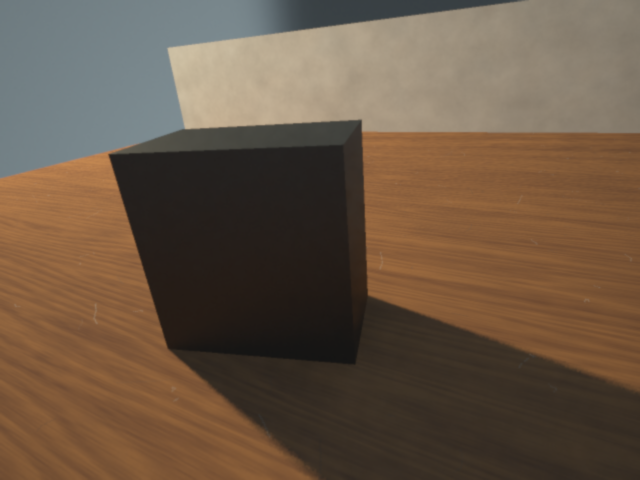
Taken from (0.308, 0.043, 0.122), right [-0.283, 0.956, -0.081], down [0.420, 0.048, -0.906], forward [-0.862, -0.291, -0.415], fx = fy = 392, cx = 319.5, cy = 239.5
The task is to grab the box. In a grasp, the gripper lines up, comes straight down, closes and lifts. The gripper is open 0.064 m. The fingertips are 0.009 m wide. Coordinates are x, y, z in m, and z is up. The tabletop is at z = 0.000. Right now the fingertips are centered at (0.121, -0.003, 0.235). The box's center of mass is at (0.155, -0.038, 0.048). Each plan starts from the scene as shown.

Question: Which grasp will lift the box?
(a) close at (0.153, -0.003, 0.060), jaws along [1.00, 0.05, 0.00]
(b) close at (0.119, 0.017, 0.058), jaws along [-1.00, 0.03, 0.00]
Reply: (a)
